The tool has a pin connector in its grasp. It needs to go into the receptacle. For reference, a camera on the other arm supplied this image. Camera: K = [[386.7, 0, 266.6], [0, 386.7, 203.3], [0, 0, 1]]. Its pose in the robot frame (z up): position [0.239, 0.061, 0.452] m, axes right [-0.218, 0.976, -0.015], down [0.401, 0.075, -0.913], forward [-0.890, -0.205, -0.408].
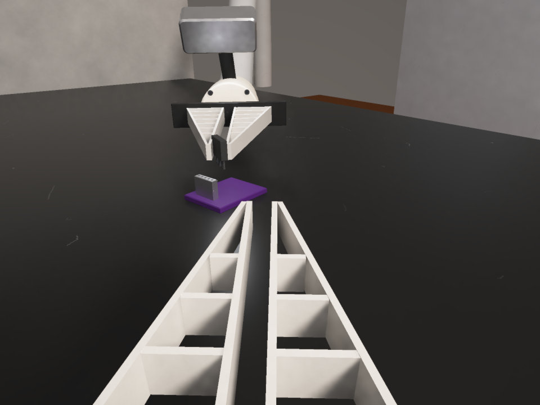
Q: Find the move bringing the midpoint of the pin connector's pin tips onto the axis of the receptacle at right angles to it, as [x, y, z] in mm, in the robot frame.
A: [-6.8, -14.4, 0.0]
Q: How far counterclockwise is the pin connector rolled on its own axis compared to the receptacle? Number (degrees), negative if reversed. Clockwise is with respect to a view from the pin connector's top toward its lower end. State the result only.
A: -23.7
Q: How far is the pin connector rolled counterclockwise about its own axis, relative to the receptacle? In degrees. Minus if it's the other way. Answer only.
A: -23.7
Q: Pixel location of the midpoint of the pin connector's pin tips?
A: [220, 166]
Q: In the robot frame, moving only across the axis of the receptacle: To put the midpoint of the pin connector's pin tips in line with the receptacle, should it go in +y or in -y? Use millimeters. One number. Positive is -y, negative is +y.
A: 14
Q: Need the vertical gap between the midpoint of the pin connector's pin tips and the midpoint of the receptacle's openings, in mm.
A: 12 mm
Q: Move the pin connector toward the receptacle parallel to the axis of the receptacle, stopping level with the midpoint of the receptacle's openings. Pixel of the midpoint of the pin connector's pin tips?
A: [221, 182]
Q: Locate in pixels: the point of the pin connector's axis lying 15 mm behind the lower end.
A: [219, 144]
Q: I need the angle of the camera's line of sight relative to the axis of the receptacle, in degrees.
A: 70.2°
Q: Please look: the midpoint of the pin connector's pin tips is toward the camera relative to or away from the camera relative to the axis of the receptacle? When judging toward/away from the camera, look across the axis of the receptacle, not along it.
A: toward
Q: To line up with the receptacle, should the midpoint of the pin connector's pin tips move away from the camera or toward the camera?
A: away
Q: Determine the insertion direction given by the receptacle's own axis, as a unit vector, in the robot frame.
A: [0.00, 0.00, -1.00]
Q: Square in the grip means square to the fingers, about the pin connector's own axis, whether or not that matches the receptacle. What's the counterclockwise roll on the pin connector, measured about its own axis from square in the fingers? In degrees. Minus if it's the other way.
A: 23.7
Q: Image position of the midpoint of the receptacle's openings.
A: [205, 177]
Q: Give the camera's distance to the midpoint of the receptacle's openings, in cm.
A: 27.8 cm
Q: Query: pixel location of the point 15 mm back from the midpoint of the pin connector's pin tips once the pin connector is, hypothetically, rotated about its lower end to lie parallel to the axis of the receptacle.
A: [219, 144]
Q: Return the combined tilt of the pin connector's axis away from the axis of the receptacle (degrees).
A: 0.0°
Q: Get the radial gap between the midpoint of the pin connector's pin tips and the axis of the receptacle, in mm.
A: 16 mm
